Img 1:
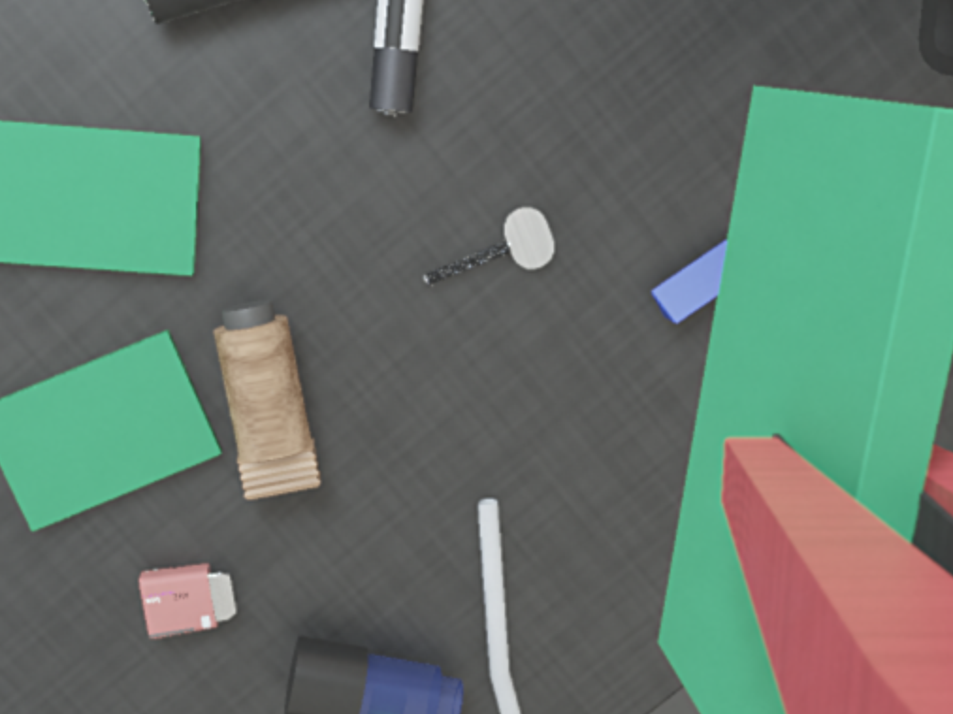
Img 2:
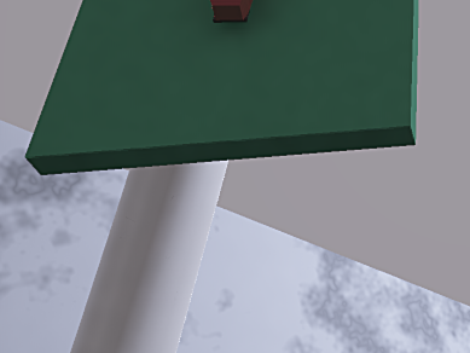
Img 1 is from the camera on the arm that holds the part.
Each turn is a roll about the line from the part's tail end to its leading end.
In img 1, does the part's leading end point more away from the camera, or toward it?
Away
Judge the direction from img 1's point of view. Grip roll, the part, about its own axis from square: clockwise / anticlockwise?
Clockwise
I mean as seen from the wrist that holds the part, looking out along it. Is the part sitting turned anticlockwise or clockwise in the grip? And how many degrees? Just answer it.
Clockwise, 7°
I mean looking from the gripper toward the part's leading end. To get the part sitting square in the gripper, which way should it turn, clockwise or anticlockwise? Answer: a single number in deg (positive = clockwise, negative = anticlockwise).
-7
